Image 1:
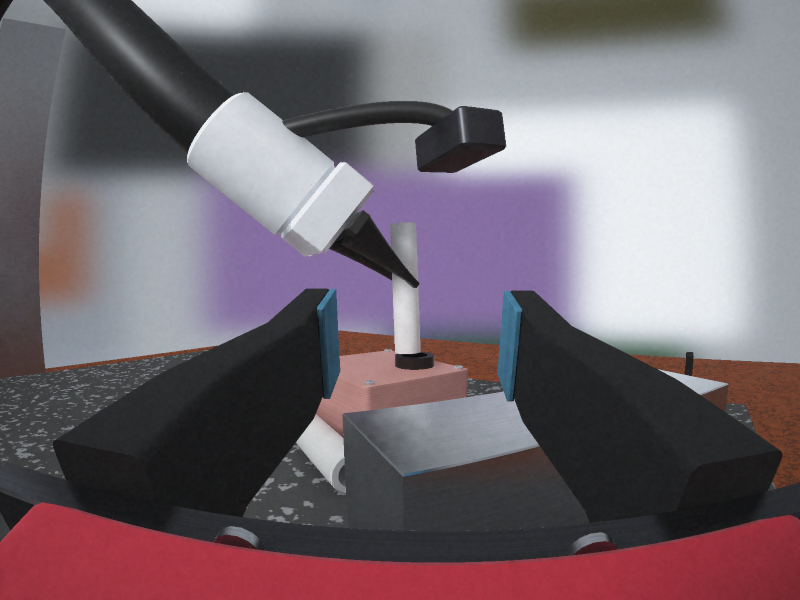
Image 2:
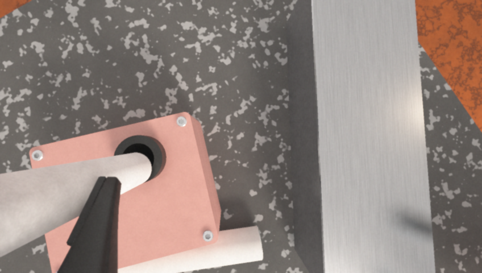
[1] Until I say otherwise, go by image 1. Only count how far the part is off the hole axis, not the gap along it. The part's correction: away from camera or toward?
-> Away from the camera.

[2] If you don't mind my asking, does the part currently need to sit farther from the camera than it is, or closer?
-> farther

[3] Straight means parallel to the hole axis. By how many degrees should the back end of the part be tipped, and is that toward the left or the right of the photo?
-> 2°, toward the right.

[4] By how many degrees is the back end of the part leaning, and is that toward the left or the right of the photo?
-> 2°, toward the left.

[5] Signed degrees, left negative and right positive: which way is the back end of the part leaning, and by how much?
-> -2°

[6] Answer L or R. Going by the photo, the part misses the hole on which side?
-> L

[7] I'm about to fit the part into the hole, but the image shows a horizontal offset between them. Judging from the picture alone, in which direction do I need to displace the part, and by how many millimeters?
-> Right, 4.7 mm.

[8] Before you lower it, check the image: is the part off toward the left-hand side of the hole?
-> Yes
